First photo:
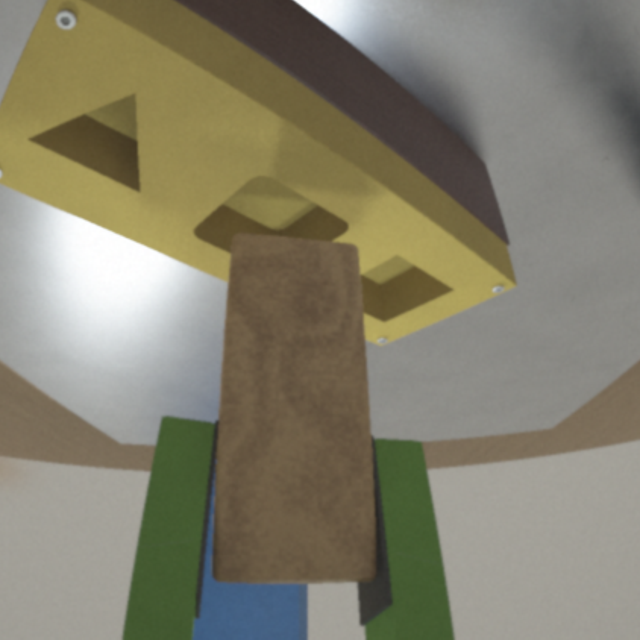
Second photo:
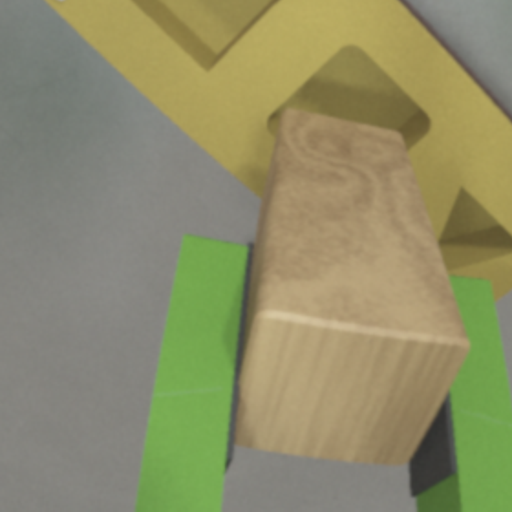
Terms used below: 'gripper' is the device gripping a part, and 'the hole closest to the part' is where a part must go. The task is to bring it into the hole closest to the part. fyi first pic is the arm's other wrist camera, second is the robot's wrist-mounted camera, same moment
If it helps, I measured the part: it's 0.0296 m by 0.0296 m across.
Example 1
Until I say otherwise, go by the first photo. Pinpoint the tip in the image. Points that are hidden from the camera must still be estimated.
(288, 270)
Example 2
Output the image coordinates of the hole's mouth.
(270, 230)
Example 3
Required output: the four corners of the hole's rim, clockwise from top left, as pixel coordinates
(187, 233), (259, 171), (355, 226), (277, 275)
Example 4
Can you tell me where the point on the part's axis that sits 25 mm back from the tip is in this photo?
(287, 362)
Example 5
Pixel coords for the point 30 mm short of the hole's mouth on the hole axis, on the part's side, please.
(266, 325)
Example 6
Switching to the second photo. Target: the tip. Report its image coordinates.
(329, 173)
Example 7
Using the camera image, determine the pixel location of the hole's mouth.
(349, 125)
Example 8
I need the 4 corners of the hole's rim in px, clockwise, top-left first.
(259, 124), (351, 38), (437, 124), (347, 203)
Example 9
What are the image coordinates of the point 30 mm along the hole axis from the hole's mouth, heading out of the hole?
(356, 176)
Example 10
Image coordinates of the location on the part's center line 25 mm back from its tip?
(332, 227)
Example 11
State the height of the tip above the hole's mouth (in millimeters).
17
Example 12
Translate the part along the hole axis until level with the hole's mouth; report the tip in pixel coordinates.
(328, 144)
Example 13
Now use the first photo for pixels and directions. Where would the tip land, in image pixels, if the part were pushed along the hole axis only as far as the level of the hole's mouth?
(288, 216)
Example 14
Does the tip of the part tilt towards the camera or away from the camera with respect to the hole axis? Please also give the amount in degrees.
0.0°
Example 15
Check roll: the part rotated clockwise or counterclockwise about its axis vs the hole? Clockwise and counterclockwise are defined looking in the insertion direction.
counterclockwise
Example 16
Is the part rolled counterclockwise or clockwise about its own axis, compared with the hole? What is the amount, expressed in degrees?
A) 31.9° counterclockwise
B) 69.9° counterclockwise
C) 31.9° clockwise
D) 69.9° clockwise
A
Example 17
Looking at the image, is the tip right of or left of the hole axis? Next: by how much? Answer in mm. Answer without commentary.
5 mm right
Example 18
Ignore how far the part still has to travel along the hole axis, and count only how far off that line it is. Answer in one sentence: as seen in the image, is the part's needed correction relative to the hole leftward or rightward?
Its needed correction is leftward.
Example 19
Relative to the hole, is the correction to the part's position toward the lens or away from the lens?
Away from the lens
